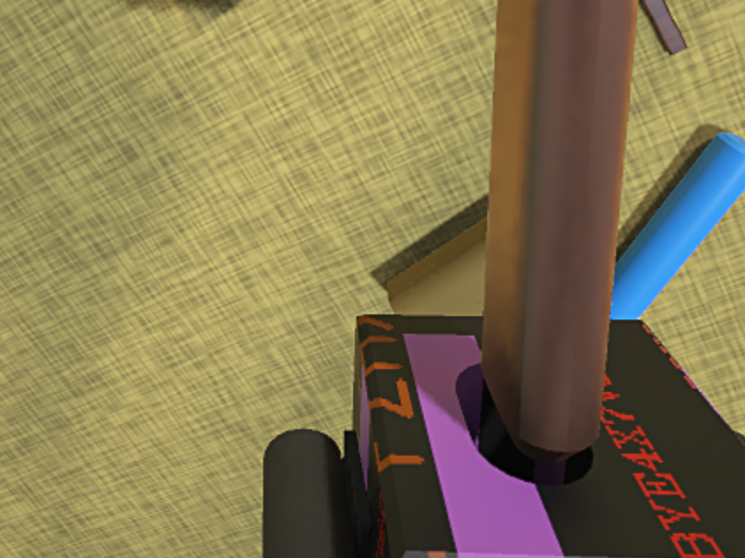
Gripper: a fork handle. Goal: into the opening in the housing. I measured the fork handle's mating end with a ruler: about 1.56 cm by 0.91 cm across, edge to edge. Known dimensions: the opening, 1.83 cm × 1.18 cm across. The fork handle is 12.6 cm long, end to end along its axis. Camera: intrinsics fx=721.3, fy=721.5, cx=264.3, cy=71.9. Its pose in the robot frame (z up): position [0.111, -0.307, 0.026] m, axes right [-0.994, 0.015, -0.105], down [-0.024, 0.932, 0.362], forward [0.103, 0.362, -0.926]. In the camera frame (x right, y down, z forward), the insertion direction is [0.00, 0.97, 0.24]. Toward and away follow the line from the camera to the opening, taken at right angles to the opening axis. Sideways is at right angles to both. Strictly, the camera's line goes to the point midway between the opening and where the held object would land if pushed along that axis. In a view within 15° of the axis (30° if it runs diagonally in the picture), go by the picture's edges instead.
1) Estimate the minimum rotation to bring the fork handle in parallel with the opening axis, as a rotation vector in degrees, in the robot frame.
[0, 0, -2]
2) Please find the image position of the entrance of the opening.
[519, 416]
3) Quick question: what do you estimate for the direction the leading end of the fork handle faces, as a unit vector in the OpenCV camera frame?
[0.03, 0.97, 0.24]
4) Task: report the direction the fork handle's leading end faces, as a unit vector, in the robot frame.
[-0.03, 0.99, 0.13]
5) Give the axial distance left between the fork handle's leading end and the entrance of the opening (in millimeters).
0 mm
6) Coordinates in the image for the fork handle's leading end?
[534, 427]
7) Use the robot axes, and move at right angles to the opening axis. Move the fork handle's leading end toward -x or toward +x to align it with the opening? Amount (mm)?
+x, 1 mm
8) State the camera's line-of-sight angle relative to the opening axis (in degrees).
53 deg
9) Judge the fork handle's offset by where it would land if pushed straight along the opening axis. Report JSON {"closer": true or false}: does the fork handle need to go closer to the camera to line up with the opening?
{"closer": false}
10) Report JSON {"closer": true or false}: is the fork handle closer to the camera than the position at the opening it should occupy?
{"closer": true}
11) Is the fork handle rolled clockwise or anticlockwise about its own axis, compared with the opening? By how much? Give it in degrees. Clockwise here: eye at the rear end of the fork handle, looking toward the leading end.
anticlockwise, 1 deg
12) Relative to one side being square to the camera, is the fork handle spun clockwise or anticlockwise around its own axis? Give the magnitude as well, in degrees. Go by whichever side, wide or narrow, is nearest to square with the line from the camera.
anticlockwise, 21 deg
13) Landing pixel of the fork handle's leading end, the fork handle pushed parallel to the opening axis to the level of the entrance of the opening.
[534, 429]
